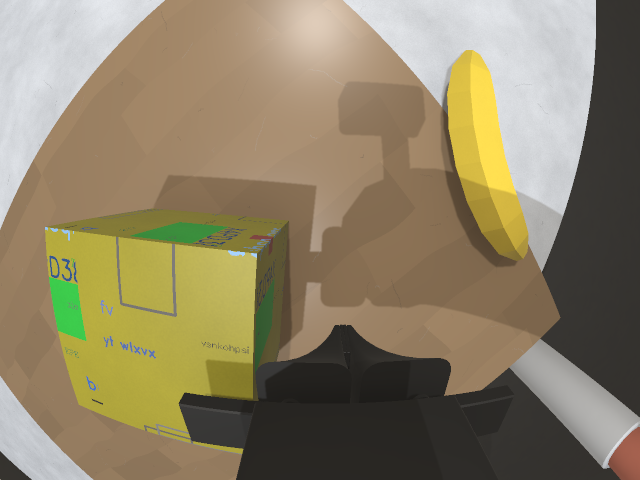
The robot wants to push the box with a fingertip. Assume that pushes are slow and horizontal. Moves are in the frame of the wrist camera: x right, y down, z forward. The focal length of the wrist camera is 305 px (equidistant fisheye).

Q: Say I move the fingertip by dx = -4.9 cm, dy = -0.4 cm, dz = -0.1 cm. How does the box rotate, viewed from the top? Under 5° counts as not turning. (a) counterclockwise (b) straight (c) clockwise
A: b

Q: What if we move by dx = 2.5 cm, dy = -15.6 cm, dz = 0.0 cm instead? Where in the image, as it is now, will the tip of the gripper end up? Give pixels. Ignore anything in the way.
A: (387, 16)

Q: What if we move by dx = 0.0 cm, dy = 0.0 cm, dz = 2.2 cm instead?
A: (339, 324)

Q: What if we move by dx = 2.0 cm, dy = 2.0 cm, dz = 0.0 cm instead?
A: (385, 377)

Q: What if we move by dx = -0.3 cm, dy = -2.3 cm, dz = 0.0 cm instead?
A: (335, 286)

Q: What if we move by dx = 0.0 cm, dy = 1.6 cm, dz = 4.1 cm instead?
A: (336, 341)

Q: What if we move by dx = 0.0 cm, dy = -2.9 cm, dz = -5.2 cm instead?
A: (359, 291)
